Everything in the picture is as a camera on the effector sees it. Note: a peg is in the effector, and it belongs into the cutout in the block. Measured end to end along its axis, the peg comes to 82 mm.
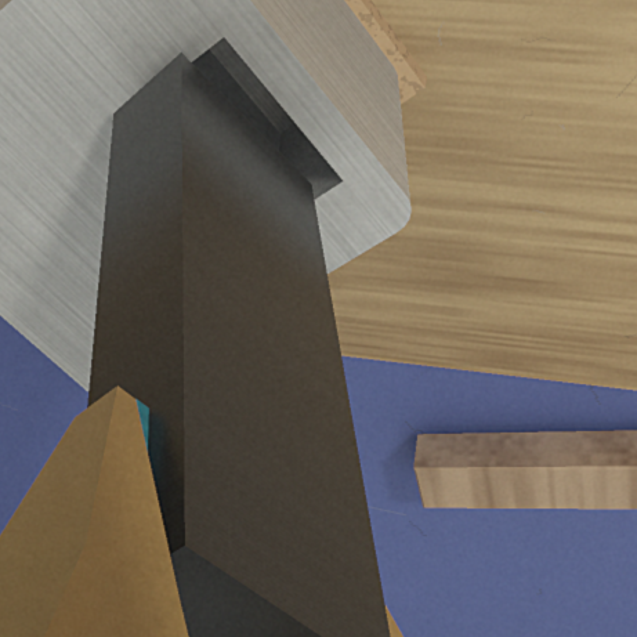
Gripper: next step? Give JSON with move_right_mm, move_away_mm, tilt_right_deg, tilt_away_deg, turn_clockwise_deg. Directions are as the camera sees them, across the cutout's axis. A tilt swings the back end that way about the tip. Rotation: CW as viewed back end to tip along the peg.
{"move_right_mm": 4.6, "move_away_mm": -0.4, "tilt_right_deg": -6, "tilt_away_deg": 0, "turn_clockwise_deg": 2}
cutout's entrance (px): [250, 137]
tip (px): [215, 149]
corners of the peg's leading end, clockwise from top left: [113, 113], [181, 52], [311, 183], [245, 234]
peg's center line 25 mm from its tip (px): [220, 253]
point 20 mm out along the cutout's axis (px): [241, 214]
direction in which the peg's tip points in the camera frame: [-0.02, -0.68, 0.73]
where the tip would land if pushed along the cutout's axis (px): [217, 135]
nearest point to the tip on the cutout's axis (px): [248, 151]
